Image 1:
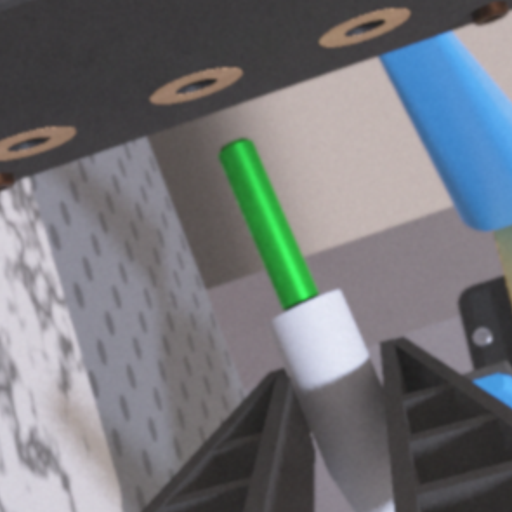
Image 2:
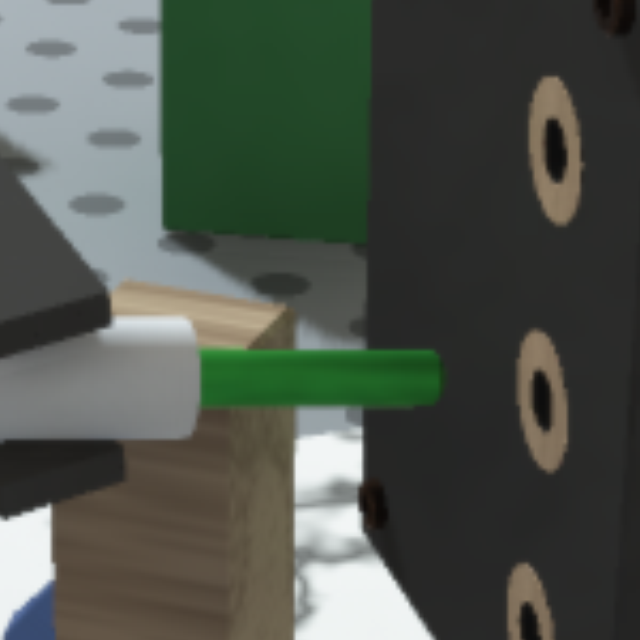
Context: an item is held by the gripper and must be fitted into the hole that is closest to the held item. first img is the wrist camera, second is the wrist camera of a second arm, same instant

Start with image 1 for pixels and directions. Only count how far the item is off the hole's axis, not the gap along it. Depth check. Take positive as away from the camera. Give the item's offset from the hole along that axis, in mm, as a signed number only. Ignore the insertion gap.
-2
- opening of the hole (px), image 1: (196,85)
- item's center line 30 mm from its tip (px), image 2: (3,378)
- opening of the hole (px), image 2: (542,401)
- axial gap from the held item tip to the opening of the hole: 7 mm
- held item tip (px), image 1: (233,143)

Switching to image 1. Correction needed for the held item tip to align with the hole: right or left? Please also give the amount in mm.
left, 2 mm

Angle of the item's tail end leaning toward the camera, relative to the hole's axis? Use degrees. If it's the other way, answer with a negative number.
1
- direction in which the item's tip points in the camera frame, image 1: [-0.41, -0.87, 0.29]
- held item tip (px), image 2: (438,377)

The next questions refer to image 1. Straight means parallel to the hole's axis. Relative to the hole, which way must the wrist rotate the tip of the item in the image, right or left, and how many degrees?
Right, 6 degrees

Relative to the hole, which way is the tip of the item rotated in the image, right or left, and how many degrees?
Left, 6 degrees
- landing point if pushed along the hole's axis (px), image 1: (212,77)
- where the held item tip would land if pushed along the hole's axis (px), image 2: (538,367)
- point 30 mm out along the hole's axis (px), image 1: (280,367)
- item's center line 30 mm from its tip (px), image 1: (353,423)
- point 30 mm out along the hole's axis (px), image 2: (119,448)

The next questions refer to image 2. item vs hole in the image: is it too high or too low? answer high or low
high

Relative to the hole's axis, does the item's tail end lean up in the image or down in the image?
up
